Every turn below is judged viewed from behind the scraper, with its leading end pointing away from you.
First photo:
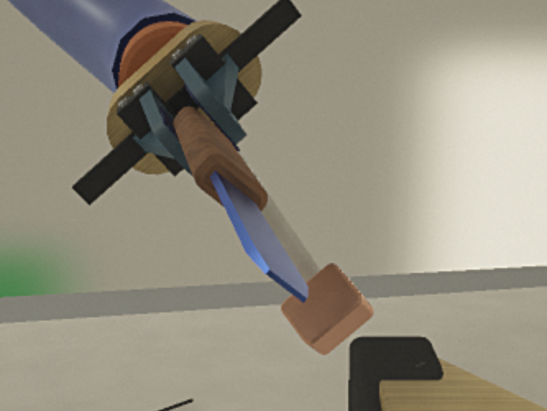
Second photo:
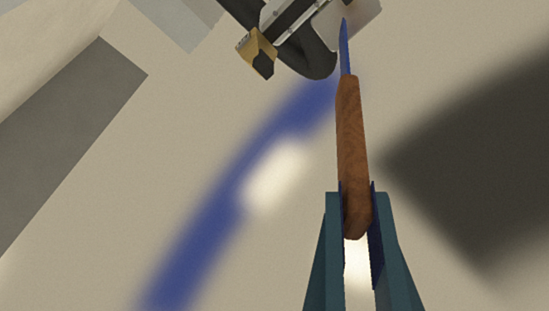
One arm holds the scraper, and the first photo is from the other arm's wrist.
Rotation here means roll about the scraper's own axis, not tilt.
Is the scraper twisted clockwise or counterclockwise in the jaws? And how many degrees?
Clockwise, 9.2 degrees
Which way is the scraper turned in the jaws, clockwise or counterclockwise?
Clockwise
